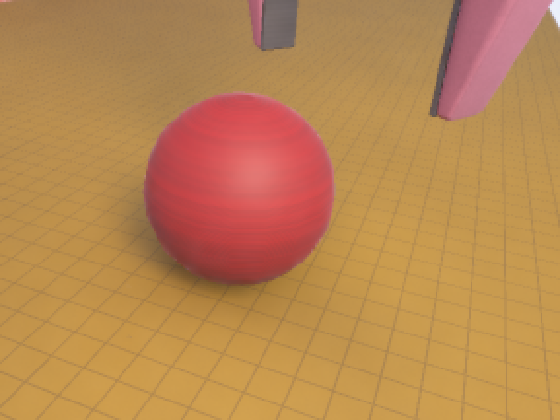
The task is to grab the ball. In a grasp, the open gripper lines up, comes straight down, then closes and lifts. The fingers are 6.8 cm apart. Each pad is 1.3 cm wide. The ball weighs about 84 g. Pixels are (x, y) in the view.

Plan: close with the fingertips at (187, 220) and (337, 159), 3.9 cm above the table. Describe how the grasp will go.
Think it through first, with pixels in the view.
Way in: clear.
The fingers overlap it by 2.4 cm from their tips.
Width at the pads: 5.9 cm
Once gripped, the pads press on it about 20° from head-on.
Weight: about 84 g
Center of mass: (239, 189), 1.4 cm horizontally from the middle of where it's gripped
The pads can hold that.
Answer: It's held firmly, and lifts cleanly.
